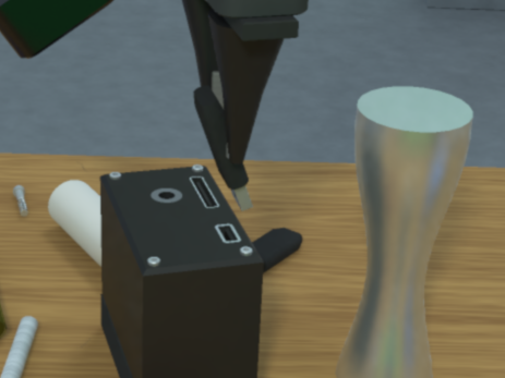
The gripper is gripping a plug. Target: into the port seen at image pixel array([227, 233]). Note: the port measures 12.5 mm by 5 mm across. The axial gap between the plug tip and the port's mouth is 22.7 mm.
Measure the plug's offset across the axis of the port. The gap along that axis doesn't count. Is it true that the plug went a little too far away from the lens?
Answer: No

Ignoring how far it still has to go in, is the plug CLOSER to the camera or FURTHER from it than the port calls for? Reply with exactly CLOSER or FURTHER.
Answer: CLOSER

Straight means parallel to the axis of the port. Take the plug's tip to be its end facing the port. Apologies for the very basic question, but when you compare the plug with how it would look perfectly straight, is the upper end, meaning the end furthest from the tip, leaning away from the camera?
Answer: No

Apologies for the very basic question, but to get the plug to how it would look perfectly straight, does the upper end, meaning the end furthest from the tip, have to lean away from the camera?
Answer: Yes

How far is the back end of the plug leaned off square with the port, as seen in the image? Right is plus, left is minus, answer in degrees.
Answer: -18°
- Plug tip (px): [242, 201]
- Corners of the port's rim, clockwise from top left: [217, 226], [229, 225], [238, 240], [226, 241]
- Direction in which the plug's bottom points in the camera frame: [0.26, 0.76, 0.60]
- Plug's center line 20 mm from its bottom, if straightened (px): [245, 152]
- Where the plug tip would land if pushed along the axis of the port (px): [240, 254]
